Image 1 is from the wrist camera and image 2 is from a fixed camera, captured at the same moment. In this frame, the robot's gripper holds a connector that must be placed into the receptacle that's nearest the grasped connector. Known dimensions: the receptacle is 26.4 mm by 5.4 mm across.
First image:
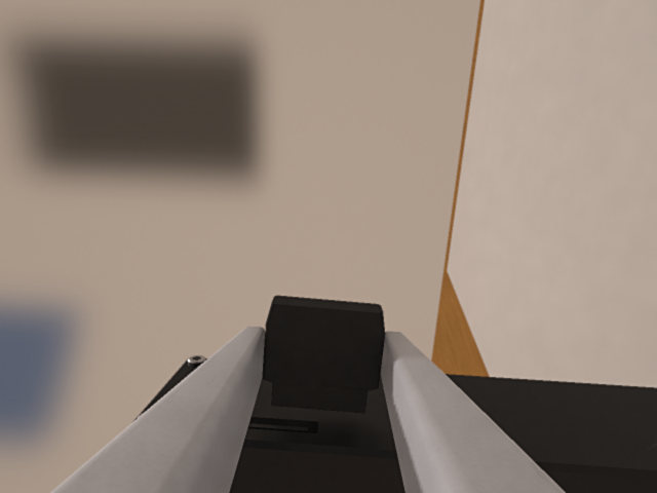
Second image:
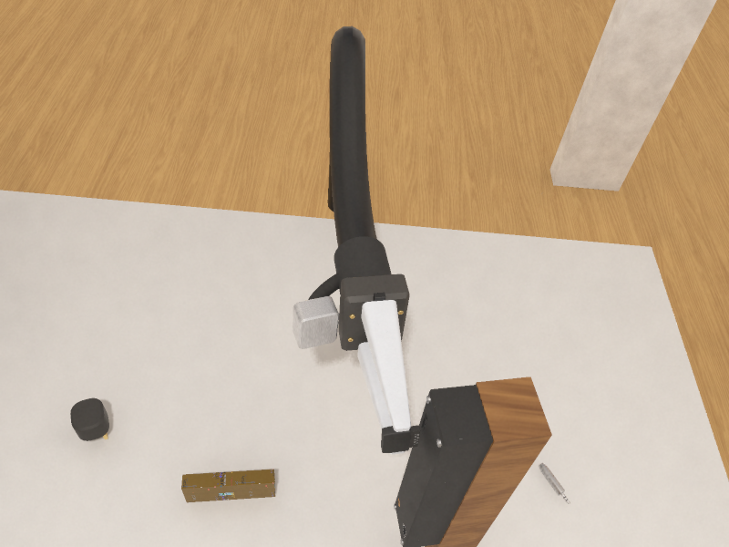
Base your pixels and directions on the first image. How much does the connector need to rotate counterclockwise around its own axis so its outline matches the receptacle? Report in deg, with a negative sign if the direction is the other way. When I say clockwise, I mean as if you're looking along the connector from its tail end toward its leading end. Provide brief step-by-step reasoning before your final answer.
Across its leading end, its midline runs from (271, 401) to (364, 408)
Matched to the receptacle, that would run from (272, 399) to (364, 410)
So it's rolled about 4° counterclockwise
Answer: -4
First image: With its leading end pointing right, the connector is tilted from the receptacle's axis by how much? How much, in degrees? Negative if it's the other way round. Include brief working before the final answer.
Leading end at (318, 405)
20 mm back along its center line: (324, 337)
If it were straight, that would be at (320, 337)
The difference has a component of 3.8 px right
At about 3.7 px/mm, that's 3.8 / 3.7 = 1.0 mm
Its tail end leans asin(1.0 / 20) = 3° that way, so its leading end points left
Answer: -3
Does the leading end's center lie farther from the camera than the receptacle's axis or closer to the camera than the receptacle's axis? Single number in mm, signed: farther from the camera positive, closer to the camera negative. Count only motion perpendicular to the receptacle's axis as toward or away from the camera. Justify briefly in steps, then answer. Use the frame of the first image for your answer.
The first image: leading end at (318, 405), receptacle at (269, 423)
The second image: leading end at (418, 435), receptacle at (424, 422)
Let g be the gap along the axis, d the offset away from the first image's camera, and s the offset to the right in the first image
s ≈ 13.1 mm
In the first image it looks 4.4 mm out along the axis: 0.84 g + 0.55 d - 0.03 s = 4.4
In the second image it looks 9.6 mm across the axis (down is positive): 0.84 d + 0.54 s = 9.6
Solving: g = 3.7 mm, d = 3.0 mm
Answer: 3.0
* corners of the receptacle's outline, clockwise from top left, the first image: (225, 414), (319, 421), (317, 433), (219, 426)
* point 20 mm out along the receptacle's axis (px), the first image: (270, 355)
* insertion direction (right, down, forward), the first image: [-0.04, 0.98, 0.19]
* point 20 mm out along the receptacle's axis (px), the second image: (399, 425)
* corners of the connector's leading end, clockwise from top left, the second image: (419, 424), (420, 430), (417, 446), (416, 441)
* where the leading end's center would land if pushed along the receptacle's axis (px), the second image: (423, 435)
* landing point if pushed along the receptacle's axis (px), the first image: (317, 417)
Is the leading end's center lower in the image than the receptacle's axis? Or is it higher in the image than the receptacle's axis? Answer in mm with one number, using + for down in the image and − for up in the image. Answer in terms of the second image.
9.5
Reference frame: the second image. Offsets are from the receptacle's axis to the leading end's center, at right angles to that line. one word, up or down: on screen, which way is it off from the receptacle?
down
